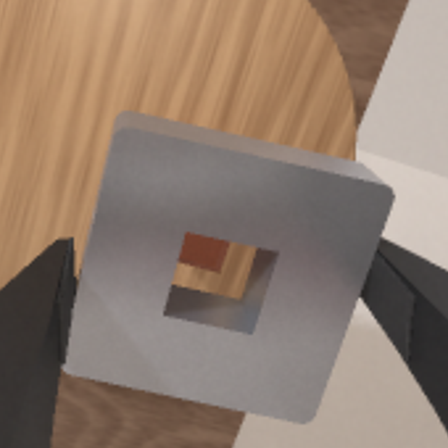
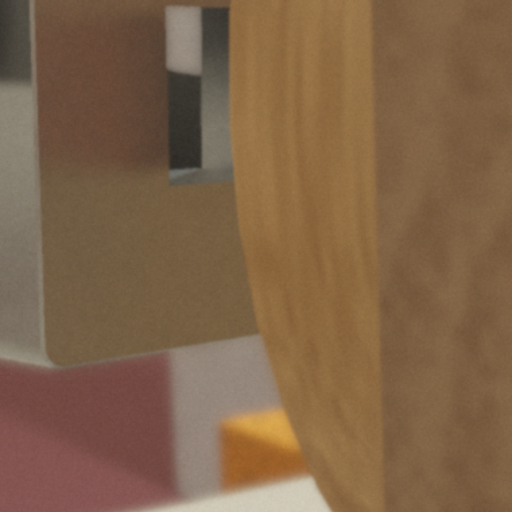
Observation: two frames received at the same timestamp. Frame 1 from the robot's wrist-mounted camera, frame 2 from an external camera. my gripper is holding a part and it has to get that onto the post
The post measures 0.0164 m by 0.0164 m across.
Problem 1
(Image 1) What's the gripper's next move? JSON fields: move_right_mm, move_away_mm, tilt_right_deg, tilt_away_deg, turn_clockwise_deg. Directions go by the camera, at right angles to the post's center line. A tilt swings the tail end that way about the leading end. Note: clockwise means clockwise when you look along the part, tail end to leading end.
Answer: {"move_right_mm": -2.0, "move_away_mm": -1.5, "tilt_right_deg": 0, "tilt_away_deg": 0, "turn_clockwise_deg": 3}
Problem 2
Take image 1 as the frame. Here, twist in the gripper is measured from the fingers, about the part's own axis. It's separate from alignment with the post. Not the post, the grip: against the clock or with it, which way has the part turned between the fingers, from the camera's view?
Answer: with
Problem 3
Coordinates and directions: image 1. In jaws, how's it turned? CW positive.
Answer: +14.5°
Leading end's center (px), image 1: (211, 253)
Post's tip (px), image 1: (196, 234)
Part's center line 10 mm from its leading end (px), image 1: (217, 276)
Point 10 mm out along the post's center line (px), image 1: (201, 255)
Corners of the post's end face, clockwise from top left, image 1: (177, 201), (232, 216), (214, 267), (160, 252)
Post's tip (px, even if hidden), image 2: (297, 94)
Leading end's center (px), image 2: (230, 95)
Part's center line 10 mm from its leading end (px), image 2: (162, 90)
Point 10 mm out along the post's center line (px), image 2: (226, 89)
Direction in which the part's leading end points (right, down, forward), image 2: [0.80, 0.16, -0.58]
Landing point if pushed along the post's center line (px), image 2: (280, 98)
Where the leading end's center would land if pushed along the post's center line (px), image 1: (206, 238)
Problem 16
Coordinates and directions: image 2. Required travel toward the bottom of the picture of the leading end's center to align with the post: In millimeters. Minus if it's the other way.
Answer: -1
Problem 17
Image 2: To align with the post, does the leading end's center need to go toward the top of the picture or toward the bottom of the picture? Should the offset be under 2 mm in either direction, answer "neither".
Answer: neither
